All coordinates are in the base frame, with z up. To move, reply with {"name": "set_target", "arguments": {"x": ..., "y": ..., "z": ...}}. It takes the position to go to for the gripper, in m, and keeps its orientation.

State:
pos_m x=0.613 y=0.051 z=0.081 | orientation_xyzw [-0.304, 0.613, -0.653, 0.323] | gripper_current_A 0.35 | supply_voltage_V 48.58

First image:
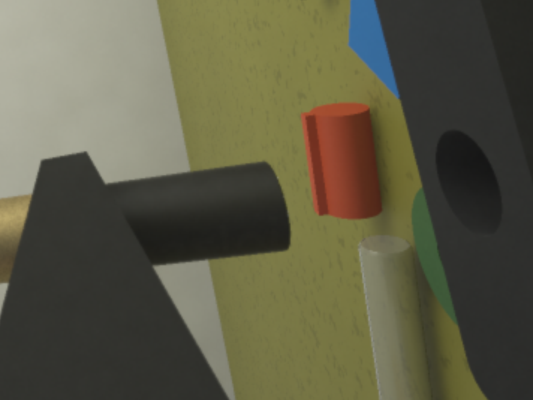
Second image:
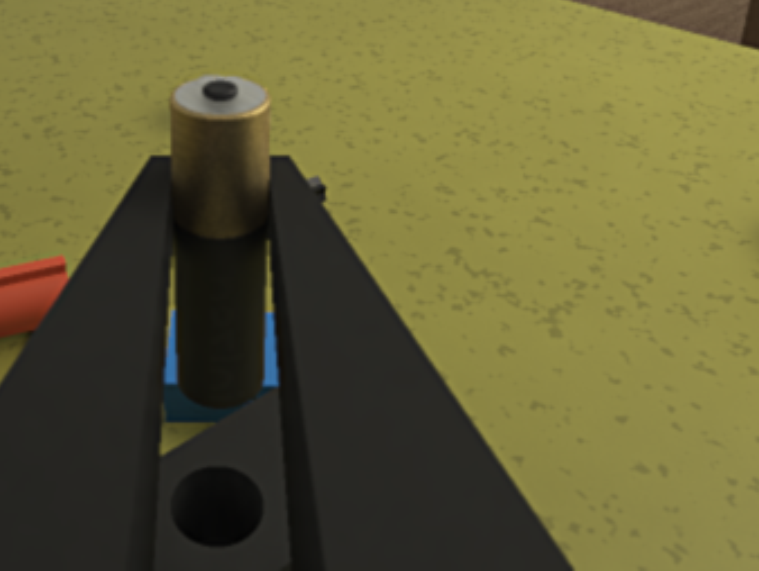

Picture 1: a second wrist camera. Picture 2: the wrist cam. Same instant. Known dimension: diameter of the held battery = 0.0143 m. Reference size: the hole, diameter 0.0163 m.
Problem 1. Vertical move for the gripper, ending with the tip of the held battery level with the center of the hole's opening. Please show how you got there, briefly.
Now at x=0.613 y=0.051 z=0.081
Move by x=0.000 y=0.000 z=-0.028
x: 0.613 + 0.000 = 0.613
y: 0.051 + 0.000 = 0.051
z: 0.081 - 0.028 = 0.053
Answer: {"name": "set_target", "arguments": {"x": 0.613, "y": 0.051, "z": 0.053}}
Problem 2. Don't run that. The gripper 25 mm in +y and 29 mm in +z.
{"name": "set_target", "arguments": {"x": 0.613, "y": 0.076, "z": 0.110}}
